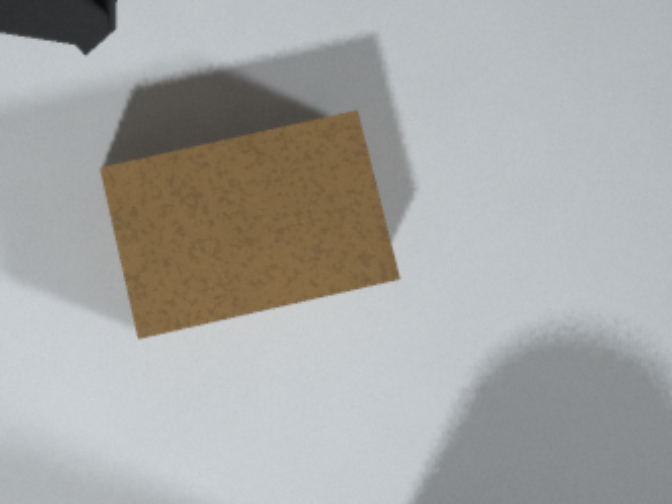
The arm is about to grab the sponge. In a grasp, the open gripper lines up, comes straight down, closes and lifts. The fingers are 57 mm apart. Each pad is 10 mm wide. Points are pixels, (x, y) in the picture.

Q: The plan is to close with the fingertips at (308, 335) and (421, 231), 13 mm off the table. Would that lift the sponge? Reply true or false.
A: false
